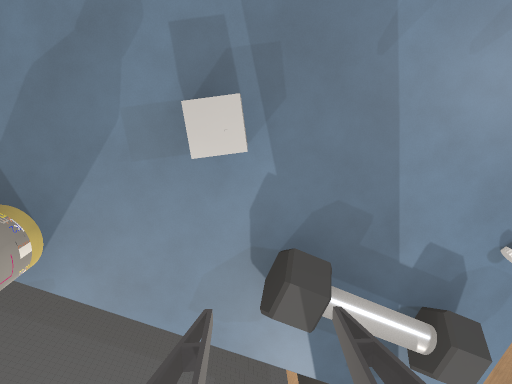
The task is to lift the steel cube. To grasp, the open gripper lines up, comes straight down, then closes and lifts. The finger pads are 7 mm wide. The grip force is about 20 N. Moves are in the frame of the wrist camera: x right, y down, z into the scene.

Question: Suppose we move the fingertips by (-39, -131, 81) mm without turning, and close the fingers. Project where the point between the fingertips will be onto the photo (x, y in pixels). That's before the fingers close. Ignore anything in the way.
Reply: (208, 76)

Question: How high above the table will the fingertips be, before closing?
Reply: 16 mm

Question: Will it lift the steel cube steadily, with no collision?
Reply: No.
